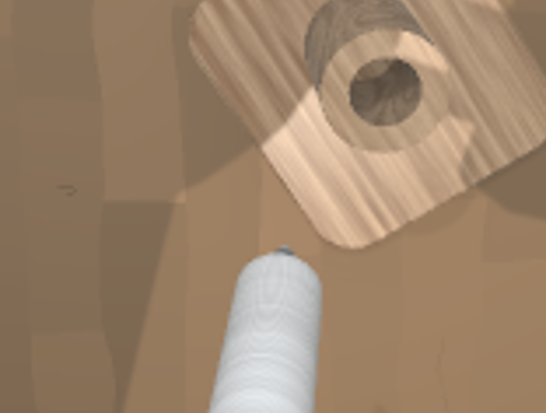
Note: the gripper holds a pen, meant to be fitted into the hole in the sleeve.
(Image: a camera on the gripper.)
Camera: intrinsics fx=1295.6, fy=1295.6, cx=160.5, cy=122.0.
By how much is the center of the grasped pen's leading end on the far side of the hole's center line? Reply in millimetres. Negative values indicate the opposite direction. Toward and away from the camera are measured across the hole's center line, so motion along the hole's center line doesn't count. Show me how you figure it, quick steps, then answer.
Leading end at [285, 248], hole at [385, 92]
Gap along the axis ≈ 32.4 mm
Pushed straight in, it lands at [268, 162]
Its miss has a component of 29.7 px away from the camera
Scale that way ≈ 6.02 px/mm
Offset = 29.7 / 6.02 = 4.9 mm
Final answer: 4.9

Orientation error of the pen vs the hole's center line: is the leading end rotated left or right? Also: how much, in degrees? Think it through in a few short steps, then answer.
Leading end at [285, 248]
30 mm back along its center line: [268, 362]
If it were straight, that would be at [307, 361]
The difference has a component of 36.9 px left
At about 8.91 px/mm, that's 36.9 / 8.91 = 4.1 mm
Its rear end leans asin(4.1 / 30) = 8° that way, so its leading end points right
Final answer: right, 8°

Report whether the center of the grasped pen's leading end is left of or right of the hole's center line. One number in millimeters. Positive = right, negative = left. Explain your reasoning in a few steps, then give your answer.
Leading end at [285, 248], hole at [385, 92]
Gap along the axis ≈ 32.4 mm
Pushed straight in, it lands at [268, 162]
Its miss has a component of 133.2 px left
Scale that way ≈ 6.47 px/mm
Offset = 133.2 / 6.47 = 20.6 mm
Final answer: -20.6

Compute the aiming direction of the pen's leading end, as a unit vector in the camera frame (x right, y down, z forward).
[0.15, -0.33, 0.93]

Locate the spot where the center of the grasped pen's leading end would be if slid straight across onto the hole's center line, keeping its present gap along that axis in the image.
[424, 168]
